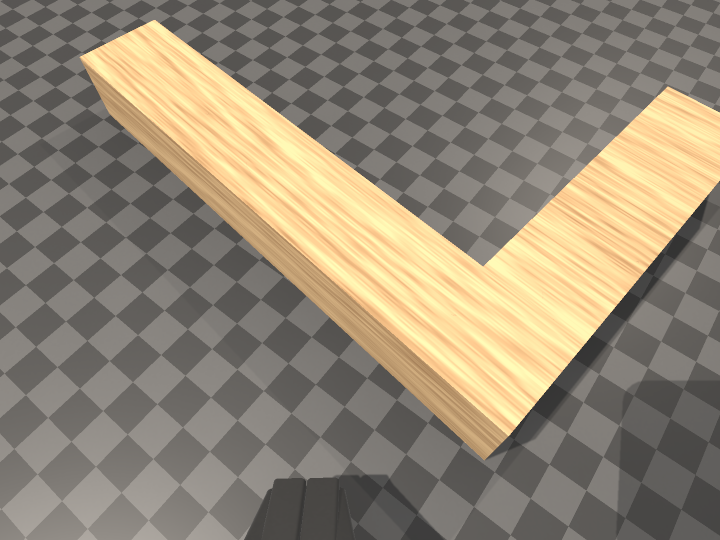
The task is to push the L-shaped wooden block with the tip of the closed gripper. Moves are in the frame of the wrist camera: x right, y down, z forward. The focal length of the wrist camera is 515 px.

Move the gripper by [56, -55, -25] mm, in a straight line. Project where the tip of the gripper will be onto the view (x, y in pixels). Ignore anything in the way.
[662, 203]

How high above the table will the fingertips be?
67 mm

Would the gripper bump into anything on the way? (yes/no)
no
